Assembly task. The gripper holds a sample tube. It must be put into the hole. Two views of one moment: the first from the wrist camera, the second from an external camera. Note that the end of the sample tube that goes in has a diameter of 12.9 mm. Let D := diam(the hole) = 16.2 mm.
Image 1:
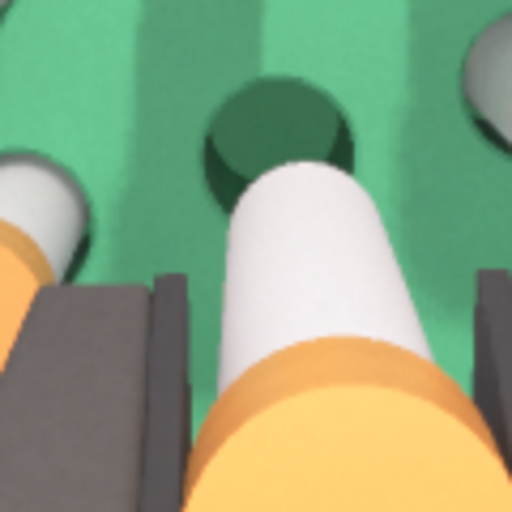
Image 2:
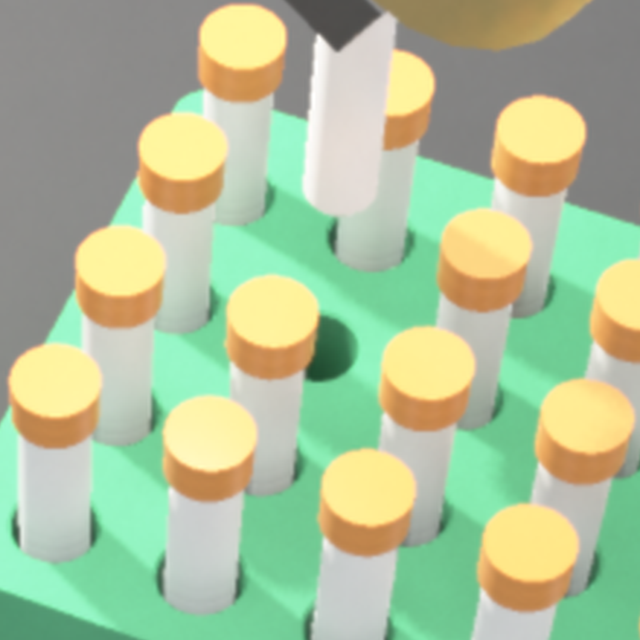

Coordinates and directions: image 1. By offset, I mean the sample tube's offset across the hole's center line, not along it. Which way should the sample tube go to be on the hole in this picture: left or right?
left

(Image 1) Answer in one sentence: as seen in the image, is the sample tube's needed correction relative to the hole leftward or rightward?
Its needed correction is leftward.

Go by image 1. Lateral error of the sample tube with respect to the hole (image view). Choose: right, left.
Right
